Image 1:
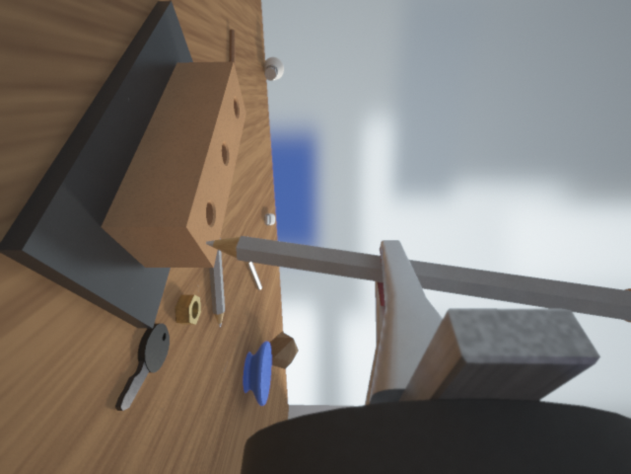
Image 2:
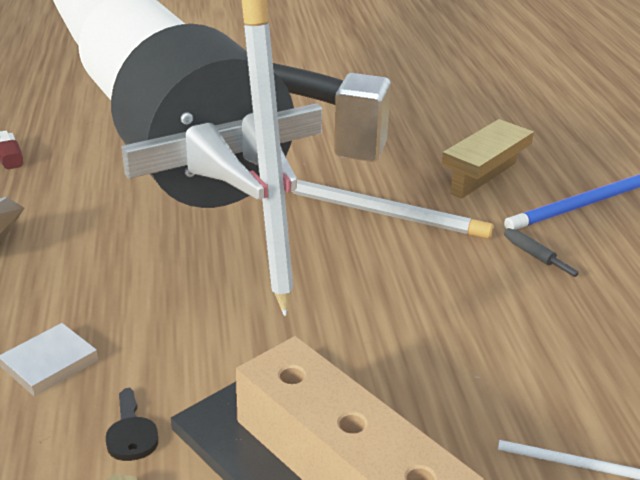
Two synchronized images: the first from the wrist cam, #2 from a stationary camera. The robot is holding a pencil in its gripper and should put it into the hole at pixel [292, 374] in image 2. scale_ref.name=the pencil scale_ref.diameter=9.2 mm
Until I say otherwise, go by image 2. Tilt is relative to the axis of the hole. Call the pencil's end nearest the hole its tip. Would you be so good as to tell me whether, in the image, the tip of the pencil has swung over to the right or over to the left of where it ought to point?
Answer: It has swung 5° over to the right.

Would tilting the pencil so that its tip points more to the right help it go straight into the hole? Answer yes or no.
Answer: no

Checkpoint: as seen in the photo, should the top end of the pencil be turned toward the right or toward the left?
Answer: right

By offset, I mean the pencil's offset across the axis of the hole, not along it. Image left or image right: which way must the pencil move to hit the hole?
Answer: Image right

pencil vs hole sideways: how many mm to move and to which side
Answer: 3.1 mm, right

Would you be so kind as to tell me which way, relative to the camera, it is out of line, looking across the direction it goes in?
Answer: Away from the camera

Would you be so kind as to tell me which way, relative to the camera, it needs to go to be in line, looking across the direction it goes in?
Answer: Toward the camera

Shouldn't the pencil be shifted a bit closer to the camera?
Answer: Yes

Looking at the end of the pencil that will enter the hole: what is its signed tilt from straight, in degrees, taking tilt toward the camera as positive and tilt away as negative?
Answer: 9°

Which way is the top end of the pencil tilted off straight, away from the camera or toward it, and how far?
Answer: Away from the camera, 9 degrees

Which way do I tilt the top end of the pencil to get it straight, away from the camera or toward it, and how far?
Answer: Toward the camera, 9 degrees
